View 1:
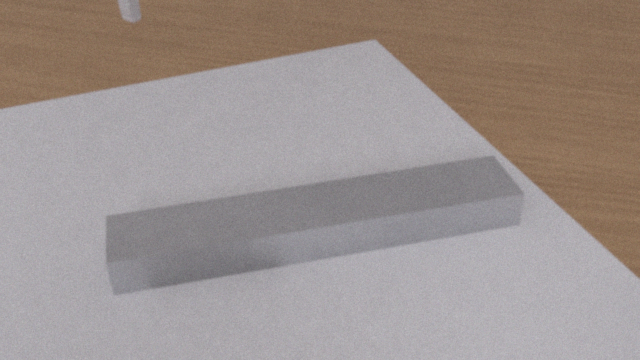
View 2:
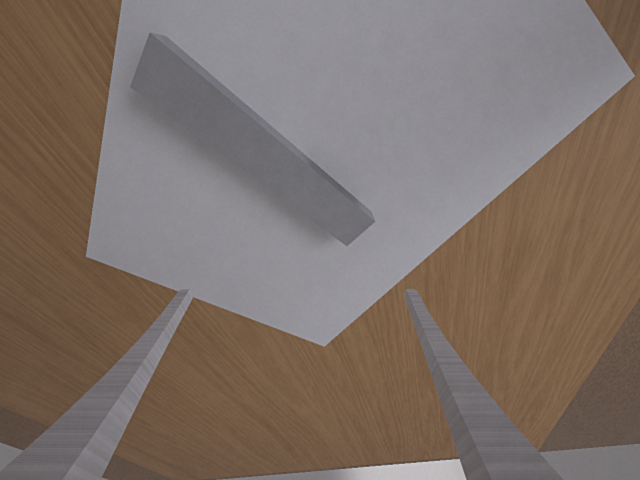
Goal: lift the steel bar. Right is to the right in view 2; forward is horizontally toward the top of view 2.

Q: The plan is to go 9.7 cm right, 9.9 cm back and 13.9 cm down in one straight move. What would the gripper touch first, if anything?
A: Nothing
